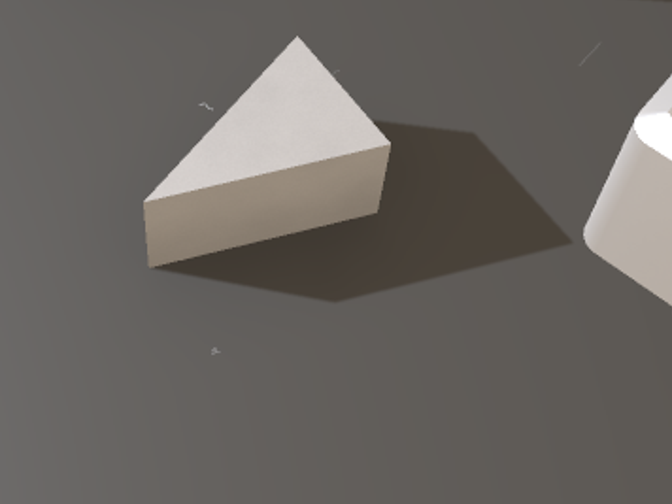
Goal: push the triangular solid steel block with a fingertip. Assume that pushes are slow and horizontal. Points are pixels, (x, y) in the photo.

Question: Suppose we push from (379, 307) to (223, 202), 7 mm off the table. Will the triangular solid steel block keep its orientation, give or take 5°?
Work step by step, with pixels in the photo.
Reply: In the photo, it goes mostly left.
The center of mass is at (275, 161). Projected to the push's height, it's at (274, 184).
The push's line passes below the center of mass.
Pushing left, below the center of mass, turns it clockwise.
Answer: No
